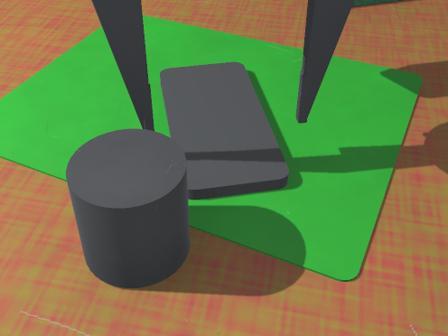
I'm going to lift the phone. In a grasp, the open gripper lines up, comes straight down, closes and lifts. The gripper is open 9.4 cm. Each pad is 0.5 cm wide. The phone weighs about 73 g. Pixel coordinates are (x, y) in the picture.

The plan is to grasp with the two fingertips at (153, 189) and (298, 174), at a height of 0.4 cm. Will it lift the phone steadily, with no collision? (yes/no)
yes
